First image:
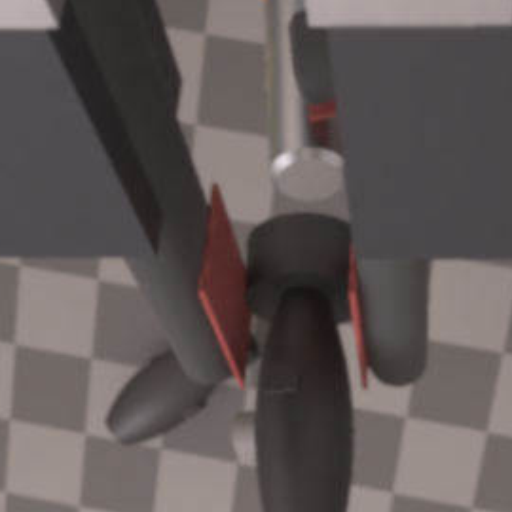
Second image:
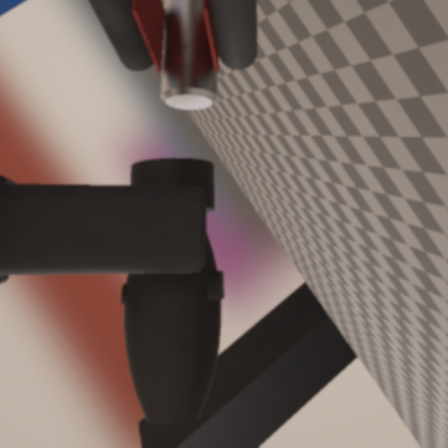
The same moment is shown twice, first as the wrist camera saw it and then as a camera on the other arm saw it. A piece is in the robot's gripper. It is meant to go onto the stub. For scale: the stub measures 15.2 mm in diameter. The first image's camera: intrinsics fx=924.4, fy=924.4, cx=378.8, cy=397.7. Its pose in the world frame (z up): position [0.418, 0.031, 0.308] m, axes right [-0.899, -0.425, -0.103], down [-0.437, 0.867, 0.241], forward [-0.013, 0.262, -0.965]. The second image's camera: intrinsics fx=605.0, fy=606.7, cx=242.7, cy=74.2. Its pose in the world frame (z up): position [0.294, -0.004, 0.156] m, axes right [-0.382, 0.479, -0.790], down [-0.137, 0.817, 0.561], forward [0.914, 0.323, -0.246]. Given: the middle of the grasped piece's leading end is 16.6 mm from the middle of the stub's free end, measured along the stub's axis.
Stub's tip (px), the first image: (310, 180)
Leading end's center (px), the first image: (306, 244)
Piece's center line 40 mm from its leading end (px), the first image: (305, 459)
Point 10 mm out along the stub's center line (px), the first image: (312, 224)
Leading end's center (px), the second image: (172, 164)
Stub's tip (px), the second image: (188, 102)
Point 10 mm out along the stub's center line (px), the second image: (187, 139)
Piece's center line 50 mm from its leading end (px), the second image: (172, 382)
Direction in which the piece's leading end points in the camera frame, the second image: [-0.04, -0.95, 0.30]
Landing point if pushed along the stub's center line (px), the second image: (175, 102)
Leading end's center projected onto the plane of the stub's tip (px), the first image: (303, 169)
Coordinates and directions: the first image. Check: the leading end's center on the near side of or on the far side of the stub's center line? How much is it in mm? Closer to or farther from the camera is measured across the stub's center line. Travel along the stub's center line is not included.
Near side, 3.4 mm
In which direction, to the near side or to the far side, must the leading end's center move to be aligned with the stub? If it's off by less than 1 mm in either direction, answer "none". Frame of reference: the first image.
Far side
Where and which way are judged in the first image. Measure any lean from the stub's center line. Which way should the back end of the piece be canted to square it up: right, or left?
It should be canted right.
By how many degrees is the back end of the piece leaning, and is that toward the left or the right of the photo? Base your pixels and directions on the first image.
3°, toward the left.
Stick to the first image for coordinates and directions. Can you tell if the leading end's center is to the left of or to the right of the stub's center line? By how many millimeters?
Left, 1.2 mm
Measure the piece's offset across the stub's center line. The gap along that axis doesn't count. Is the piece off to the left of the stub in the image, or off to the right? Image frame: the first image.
It's off to the left.
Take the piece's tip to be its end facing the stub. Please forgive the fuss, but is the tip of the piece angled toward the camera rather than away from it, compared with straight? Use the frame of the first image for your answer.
Yes
